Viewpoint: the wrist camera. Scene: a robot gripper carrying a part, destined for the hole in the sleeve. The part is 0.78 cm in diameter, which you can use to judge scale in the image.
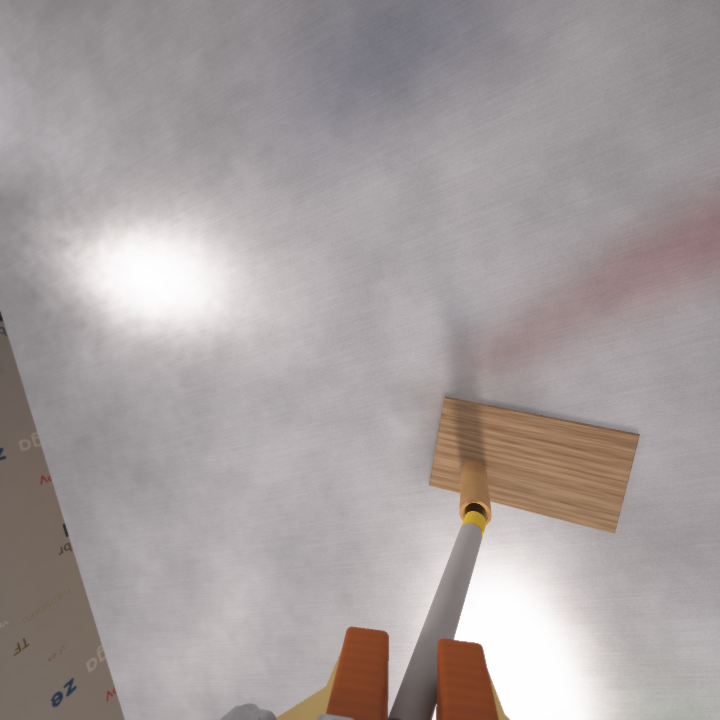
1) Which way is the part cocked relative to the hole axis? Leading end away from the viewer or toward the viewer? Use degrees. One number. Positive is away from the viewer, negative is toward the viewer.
-4
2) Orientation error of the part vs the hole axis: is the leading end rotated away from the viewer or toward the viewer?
toward
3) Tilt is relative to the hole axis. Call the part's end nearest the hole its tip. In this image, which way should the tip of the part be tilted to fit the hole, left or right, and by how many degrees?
Left, 11 degrees
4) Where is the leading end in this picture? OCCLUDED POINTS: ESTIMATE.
x=475, y=519
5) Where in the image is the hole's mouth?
x=475, y=513
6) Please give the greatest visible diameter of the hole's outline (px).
23 px
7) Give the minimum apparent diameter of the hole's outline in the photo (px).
20 px
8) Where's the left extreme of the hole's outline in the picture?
x=464, y=513
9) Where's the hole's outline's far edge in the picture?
x=475, y=524
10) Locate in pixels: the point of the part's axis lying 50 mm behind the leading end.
x=440, y=625
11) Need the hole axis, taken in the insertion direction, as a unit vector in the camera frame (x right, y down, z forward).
[0.28, -0.10, 0.96]
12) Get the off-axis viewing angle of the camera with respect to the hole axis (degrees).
27°
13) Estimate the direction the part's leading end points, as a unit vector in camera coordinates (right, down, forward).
[0.45, -0.17, 0.88]
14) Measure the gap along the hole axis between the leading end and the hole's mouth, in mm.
5 mm
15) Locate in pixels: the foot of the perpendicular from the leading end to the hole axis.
x=475, y=519
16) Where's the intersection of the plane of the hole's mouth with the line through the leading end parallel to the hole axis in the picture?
x=475, y=513
